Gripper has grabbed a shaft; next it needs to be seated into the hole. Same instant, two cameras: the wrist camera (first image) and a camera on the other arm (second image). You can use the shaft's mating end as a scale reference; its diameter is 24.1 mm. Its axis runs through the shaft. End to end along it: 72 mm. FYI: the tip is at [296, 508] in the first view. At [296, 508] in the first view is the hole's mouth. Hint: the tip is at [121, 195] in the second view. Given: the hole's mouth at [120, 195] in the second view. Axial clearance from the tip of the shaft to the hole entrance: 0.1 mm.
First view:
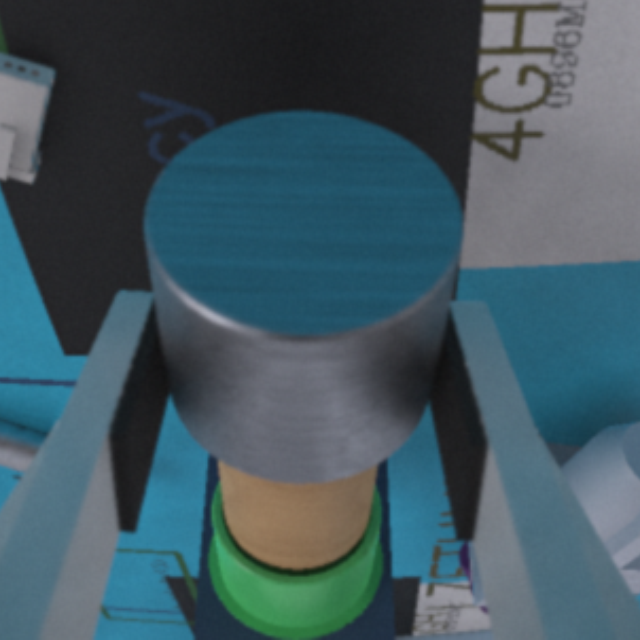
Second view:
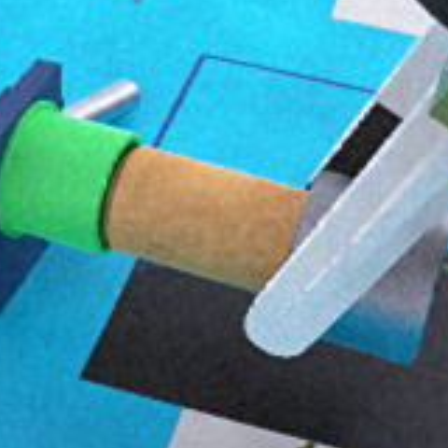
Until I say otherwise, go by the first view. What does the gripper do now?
It's lined up and straight, so slide it straight in.
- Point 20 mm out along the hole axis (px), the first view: [298, 451]
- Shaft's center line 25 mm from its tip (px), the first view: [298, 433]
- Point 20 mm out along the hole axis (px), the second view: [205, 219]
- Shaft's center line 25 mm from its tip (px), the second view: [227, 226]
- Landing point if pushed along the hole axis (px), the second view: [120, 195]
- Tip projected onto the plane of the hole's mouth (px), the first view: [296, 508]
